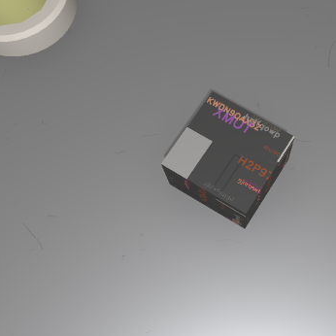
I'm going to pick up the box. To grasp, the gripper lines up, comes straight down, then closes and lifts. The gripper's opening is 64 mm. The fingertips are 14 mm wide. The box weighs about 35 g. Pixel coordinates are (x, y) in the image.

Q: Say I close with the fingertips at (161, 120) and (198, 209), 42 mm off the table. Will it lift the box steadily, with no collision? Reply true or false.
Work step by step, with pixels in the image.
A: Way in: clear.
Between the pads: nothing. They close 5 mm short of it.
Answer: false
